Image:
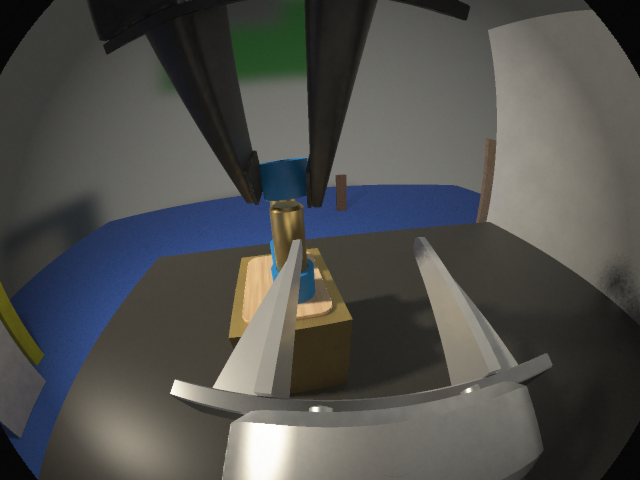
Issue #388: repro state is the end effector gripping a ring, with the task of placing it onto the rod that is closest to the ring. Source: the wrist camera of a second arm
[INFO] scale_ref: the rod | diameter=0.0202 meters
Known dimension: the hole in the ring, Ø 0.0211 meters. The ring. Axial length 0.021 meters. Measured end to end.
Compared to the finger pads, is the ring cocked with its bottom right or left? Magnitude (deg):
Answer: right, 9 degrees
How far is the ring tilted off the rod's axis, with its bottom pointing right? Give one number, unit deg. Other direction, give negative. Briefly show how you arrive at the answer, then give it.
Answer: Bottom at (287, 194)
20 mm back along its center line: (283, 162)
If it were straight, that would be at (284, 161)
The difference has a component of 1.8 px left
At about 1.73 px/mm, that's 1.8 / 1.73 = 1.0 mm
Its top leans asin(1.0 / 20) = 3° that way, so its bottom points right
Answer: 3
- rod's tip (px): (285, 204)
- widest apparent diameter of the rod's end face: 28 px
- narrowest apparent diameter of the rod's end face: 7 px
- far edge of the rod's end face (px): (285, 201)
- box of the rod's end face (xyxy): [272, 201, 299, 208]
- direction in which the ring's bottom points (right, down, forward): [0.09, 0.90, 0.44]
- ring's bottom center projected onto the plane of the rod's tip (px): (288, 202)
